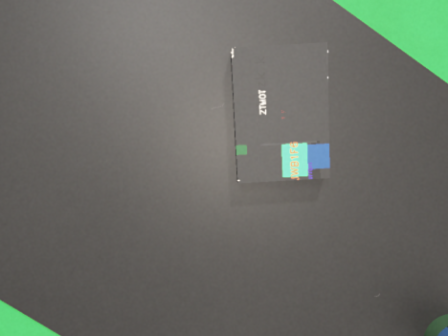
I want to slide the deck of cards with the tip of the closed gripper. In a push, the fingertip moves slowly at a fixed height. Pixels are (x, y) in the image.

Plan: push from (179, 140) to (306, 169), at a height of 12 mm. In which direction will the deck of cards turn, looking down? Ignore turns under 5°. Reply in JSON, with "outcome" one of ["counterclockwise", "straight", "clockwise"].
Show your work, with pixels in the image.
In the image, it goes mostly right.
The center of mass is at (279, 115).
The push's line passes below the center of mass.
Pushing right, below the center of mass, turns it counterclockwise.
Answer: {"outcome": "counterclockwise"}
